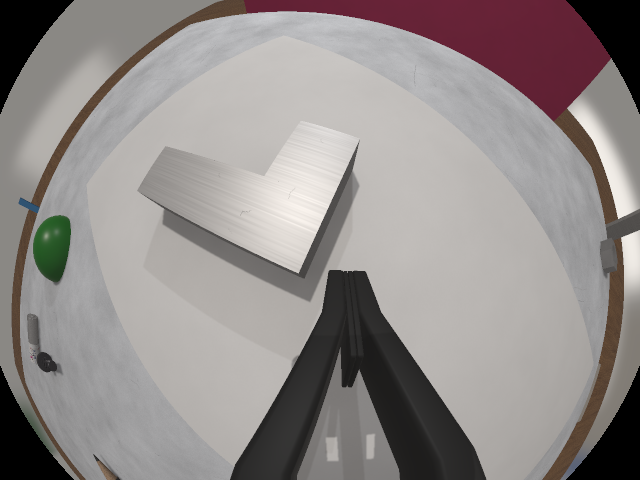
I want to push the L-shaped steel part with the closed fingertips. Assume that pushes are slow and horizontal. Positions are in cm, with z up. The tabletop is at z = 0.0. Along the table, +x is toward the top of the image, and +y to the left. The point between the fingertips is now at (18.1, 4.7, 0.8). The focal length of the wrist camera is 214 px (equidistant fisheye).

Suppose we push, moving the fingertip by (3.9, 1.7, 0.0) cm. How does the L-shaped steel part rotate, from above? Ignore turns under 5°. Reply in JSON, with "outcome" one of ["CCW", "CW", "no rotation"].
{"outcome": "CCW"}

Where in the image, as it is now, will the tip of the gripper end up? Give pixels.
(304, 202)

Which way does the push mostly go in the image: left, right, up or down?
up

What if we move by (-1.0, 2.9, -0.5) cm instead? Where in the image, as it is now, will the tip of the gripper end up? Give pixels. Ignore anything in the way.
(276, 313)
